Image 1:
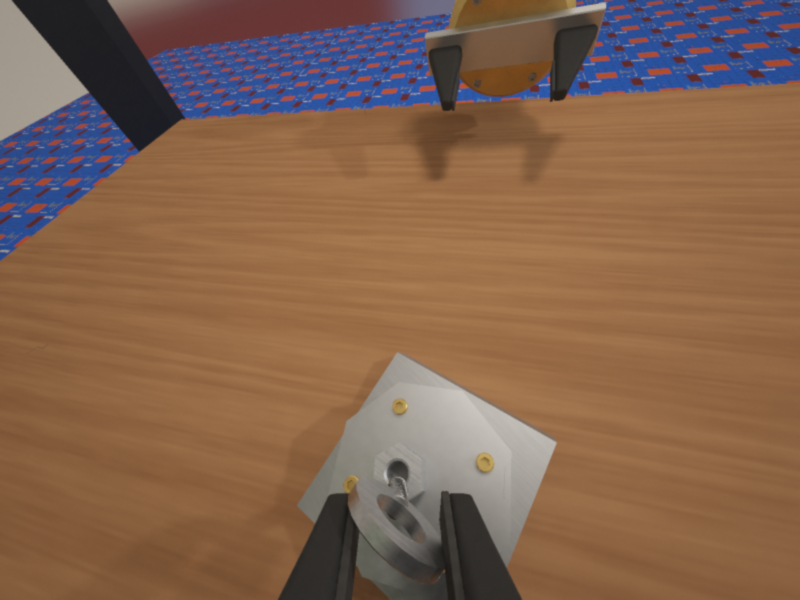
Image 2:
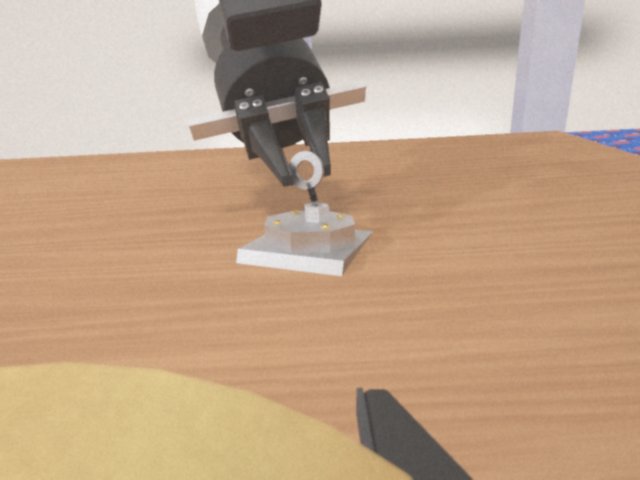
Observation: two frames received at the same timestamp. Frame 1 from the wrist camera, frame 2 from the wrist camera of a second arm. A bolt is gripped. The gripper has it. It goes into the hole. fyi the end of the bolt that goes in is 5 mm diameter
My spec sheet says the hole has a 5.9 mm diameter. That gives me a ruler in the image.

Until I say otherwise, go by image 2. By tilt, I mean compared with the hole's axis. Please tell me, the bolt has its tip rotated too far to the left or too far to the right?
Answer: Too far to the right.
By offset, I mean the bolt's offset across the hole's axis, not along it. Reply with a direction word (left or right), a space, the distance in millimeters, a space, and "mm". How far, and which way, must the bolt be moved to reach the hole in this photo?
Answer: right 1.0 mm
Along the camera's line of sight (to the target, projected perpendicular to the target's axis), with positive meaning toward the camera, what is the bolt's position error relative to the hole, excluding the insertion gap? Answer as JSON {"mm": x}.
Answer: {"mm": -2.9}
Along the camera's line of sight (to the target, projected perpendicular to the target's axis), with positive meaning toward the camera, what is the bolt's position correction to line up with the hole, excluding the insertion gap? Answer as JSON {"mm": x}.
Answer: {"mm": 2.9}
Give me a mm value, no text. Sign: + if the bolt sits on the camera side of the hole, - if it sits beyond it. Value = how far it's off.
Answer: -2.9
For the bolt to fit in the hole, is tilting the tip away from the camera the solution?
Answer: Yes
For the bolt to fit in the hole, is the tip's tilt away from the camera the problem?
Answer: No
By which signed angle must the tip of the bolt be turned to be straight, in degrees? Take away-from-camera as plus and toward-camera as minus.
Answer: +16°
